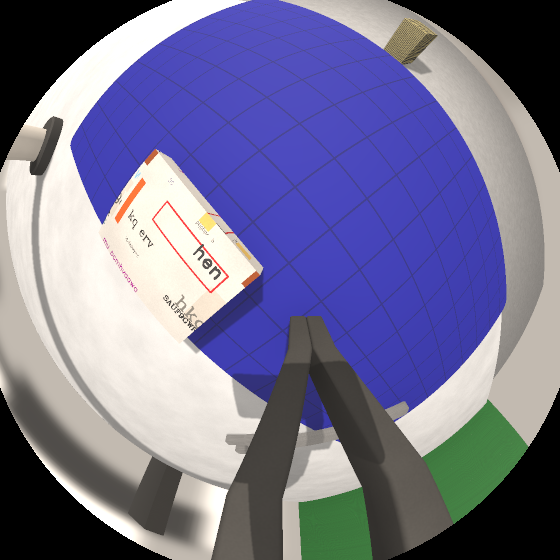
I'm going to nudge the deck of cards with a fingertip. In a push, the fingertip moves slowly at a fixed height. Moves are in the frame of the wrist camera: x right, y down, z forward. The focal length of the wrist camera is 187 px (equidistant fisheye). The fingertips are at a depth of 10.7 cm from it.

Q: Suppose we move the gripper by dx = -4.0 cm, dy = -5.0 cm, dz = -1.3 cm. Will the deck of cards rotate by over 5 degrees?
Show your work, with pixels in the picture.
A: The push goes from (304, 330) to (230, 241).
In the picture, it goes mostly up.
The center of mass is at (166, 246).
The push's line passes right of the center of mass.
Pushing up, right of the center of mass, turns it counterclockwise.
Answer: Yes

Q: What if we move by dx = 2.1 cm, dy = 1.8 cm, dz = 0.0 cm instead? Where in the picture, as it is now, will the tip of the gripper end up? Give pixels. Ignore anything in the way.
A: (336, 355)

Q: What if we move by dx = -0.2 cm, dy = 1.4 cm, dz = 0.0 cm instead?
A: (301, 352)
